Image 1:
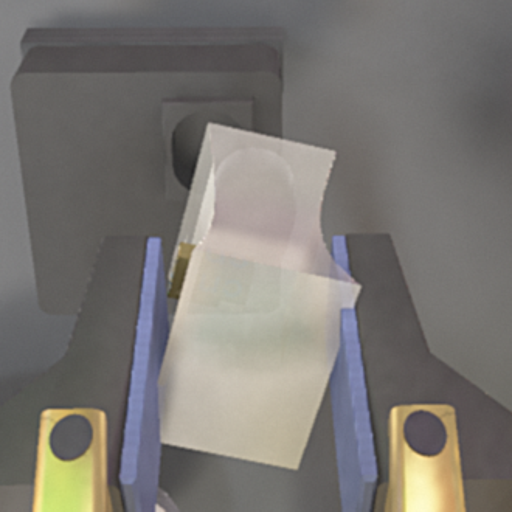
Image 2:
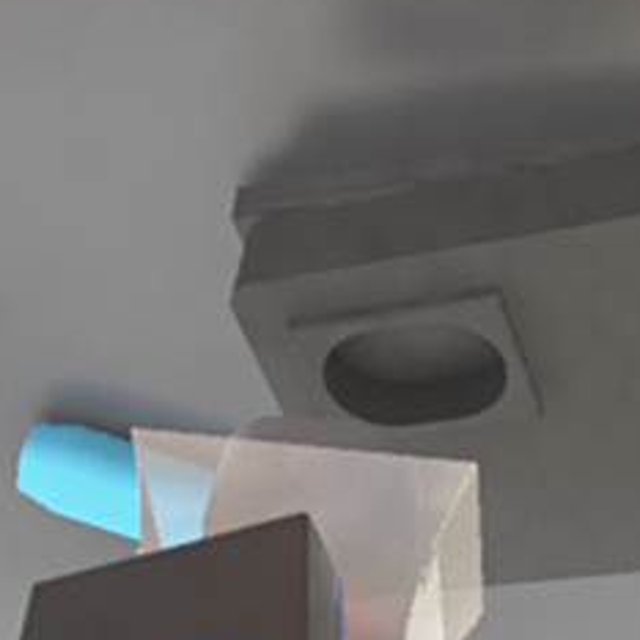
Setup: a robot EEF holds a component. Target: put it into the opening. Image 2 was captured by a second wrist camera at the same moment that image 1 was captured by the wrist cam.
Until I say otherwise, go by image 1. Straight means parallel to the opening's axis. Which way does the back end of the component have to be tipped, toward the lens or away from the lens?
Away from the lens

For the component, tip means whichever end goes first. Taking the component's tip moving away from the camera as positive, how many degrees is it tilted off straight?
4°

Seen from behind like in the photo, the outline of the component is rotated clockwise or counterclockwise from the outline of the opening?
clockwise

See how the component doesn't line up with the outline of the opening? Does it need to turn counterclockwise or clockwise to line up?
counterclockwise

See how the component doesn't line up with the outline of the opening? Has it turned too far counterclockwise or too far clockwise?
clockwise

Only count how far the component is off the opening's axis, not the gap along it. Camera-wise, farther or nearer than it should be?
Nearer

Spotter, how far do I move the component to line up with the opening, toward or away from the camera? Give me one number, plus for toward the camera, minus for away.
-5.3 mm

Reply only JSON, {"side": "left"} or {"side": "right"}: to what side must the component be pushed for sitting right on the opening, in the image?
{"side": "left"}

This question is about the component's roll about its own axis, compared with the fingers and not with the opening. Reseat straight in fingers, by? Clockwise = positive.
-14°
